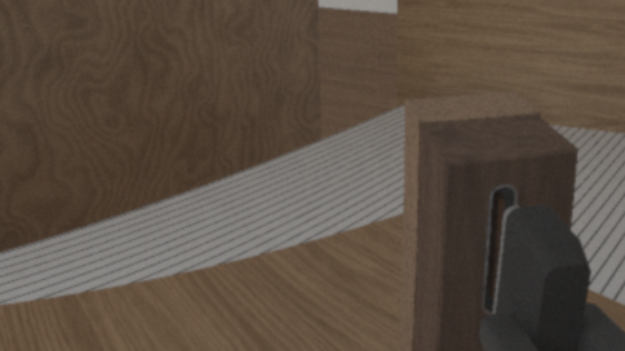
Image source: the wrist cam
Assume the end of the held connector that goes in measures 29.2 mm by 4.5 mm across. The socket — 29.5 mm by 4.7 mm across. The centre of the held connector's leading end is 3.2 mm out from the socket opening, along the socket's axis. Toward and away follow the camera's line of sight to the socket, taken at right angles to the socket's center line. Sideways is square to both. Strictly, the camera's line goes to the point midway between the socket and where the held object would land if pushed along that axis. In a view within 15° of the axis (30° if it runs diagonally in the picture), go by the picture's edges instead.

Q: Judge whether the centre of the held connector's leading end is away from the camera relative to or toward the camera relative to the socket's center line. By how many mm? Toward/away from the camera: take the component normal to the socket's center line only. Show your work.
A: Leading end at [507, 270], socket at [499, 252]
Gap along the axis ≈ 3.2 mm
Pushed straight in, it lands at [503, 263]
Its miss has a component of 11.1 px away from the camera
Scale that way ≈ 3.94 px/mm
Offset = 11.1 / 3.94 = 2.8 mm
Final answer: away, 2.8 mm
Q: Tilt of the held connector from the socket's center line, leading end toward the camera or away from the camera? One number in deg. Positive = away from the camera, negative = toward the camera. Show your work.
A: Leading end at [507, 270]
20 mm back along its center line: [540, 321]
If it were straight, that would be at [539, 322]
The difference has a component of 0.2 px toward the camera
At about 4.13 px/mm, that's 0.2 / 4.13 = 0.0 mm
Its back end leans asin(0.0 / 20) = 0° that way
Final answer: 0
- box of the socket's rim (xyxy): [483, 187, 515, 312]
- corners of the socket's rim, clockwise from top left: [492, 189], [515, 187], [505, 309], [483, 312]
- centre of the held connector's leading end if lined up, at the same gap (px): [504, 259]
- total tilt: 1°
